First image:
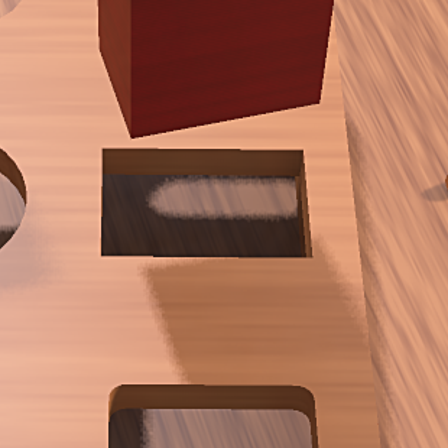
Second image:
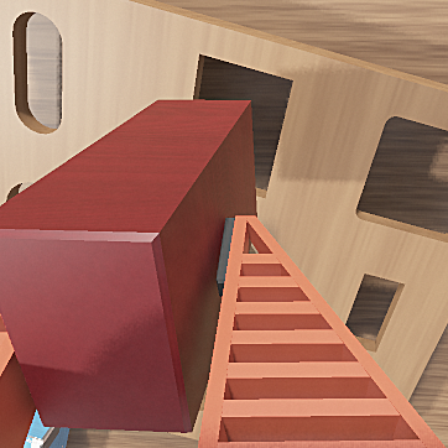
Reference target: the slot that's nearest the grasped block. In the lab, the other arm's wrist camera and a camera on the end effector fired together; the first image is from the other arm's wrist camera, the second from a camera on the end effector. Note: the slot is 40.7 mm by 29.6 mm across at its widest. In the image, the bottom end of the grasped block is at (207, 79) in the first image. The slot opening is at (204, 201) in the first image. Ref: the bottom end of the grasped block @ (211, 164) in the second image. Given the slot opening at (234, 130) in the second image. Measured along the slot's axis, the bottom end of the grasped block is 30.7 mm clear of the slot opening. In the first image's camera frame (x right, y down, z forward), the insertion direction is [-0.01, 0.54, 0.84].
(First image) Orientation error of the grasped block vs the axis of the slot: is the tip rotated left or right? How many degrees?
right, 1°

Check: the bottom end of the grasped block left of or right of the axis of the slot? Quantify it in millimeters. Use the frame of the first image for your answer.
left, 1.1 mm

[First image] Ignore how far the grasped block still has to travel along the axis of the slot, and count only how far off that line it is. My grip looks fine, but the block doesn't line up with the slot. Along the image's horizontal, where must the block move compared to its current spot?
To the right of it.

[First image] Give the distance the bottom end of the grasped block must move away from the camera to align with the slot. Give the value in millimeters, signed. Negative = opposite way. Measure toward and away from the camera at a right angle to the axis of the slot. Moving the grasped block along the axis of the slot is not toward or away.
0.8

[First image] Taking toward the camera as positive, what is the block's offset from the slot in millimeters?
0.8 mm

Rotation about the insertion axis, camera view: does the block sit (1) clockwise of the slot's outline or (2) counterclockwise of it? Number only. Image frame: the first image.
2

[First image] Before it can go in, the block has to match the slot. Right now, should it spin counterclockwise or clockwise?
clockwise
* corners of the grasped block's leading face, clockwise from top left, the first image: (104, 54), (277, 23), (313, 104), (134, 138)
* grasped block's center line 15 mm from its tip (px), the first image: (211, 11)
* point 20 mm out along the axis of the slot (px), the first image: (210, 122)
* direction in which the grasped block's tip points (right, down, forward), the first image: [0.01, 0.51, 0.86]
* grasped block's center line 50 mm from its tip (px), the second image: (147, 260)
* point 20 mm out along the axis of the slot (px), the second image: (219, 148)
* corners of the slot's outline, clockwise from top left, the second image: (199, 53), (293, 80), (265, 198), (181, 175)
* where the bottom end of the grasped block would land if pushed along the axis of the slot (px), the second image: (235, 134)
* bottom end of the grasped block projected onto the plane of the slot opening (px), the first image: (198, 204)
